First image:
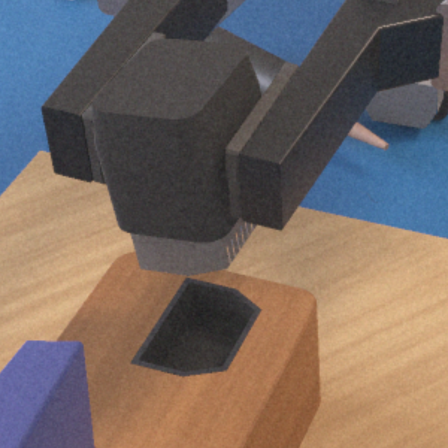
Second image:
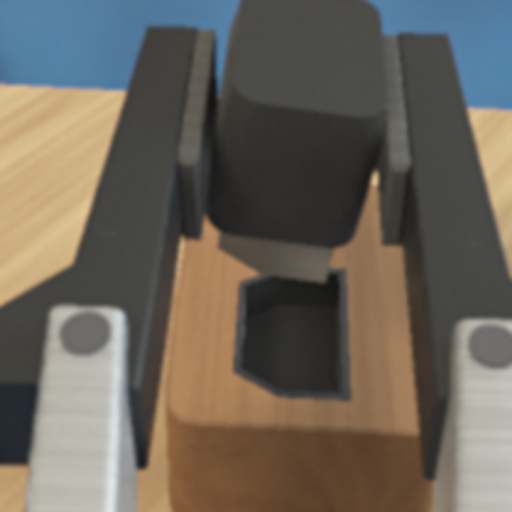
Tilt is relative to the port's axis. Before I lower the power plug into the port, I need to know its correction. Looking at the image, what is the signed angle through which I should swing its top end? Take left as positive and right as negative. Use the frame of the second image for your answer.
7°
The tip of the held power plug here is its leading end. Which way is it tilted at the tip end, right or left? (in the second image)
left
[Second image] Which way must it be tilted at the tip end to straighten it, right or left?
right
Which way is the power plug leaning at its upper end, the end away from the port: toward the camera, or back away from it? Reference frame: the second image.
Toward the camera
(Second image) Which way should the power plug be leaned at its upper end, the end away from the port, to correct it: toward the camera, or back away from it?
Back away from it
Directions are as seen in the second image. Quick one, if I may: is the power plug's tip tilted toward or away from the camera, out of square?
Away
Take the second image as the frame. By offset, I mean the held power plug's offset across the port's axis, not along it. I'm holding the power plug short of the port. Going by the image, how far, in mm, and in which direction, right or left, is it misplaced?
3.9 mm, left
